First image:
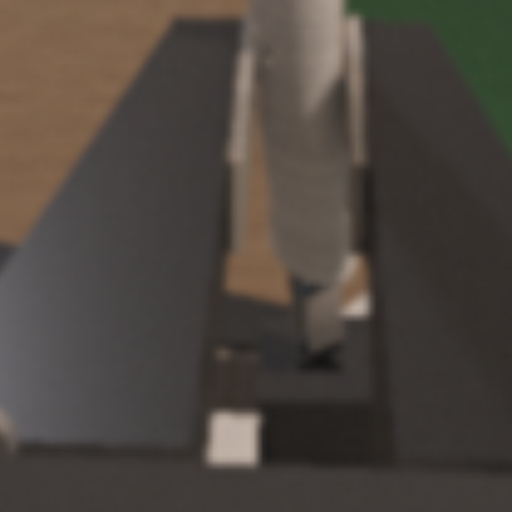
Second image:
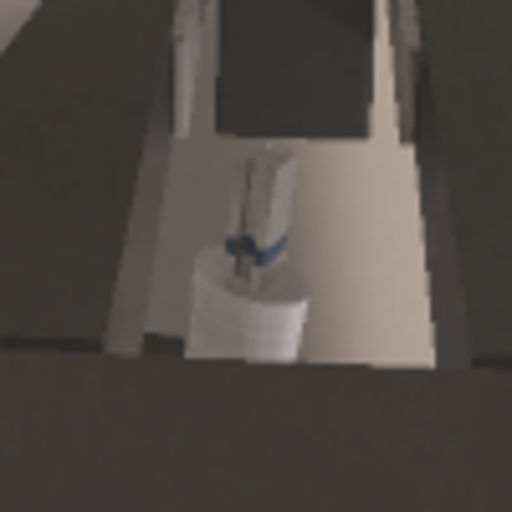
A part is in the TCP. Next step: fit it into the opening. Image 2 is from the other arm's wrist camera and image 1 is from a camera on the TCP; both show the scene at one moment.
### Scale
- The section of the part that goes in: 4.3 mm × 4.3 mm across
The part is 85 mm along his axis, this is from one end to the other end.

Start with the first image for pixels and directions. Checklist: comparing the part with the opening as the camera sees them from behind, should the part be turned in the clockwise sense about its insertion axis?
Yes
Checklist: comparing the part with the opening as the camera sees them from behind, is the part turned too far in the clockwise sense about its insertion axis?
No
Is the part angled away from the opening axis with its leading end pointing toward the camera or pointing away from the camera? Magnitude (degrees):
6 degrees away
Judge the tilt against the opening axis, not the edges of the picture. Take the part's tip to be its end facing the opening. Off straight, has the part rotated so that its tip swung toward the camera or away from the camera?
Away from the camera
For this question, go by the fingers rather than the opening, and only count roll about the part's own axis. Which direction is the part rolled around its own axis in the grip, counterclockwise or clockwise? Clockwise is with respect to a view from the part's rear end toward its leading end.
Counterclockwise
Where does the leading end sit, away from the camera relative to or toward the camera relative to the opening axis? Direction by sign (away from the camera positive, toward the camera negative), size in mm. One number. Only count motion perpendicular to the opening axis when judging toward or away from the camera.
-2.3
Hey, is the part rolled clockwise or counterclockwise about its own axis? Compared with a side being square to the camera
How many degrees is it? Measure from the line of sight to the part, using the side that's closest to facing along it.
Can't tell exactly from this view: probably between 14 degrees counterclockwise and 59 degrees counterclockwise. A closer look or another angle would help.
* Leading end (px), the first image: (318, 334)
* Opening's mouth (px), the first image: (320, 357)
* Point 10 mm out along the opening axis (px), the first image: (316, 287)
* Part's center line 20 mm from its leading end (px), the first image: (308, 197)
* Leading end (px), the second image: (268, 154)
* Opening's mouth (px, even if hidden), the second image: (294, 104)
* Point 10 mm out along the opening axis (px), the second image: (291, 199)
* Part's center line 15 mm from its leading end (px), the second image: (249, 291)
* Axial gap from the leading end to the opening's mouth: 5.3 mm
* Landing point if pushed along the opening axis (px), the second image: (269, 103)
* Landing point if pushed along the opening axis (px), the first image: (320, 371)
